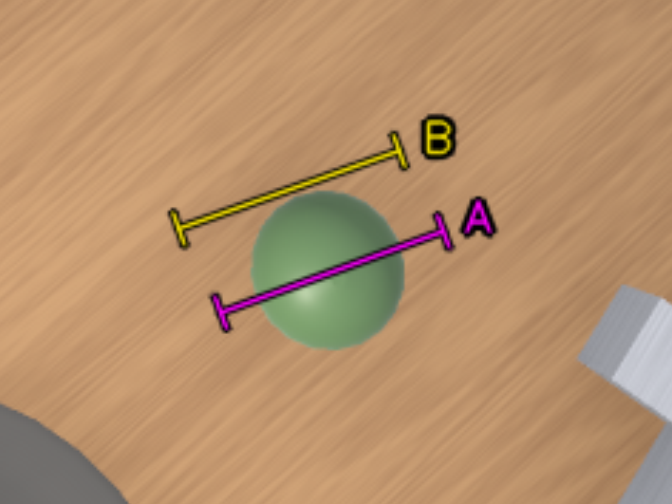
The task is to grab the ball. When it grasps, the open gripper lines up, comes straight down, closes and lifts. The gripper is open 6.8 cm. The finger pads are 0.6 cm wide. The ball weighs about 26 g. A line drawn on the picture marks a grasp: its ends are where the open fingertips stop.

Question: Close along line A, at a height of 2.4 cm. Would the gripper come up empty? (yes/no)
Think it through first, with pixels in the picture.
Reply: Open fingertips: [220, 312] and [443, 231]
Way in: clear.
The fingers overlap it by 2.0 cm from their tips.
Width at the pads: 4.3 cm
Once gripped, the pads press on it about 10° from head-on.
Weight: about 26 g
Center of mass: [327, 268], 0.1 cm horizontally from the middle of where it's gripped
The pads can hold that.
Answer: no
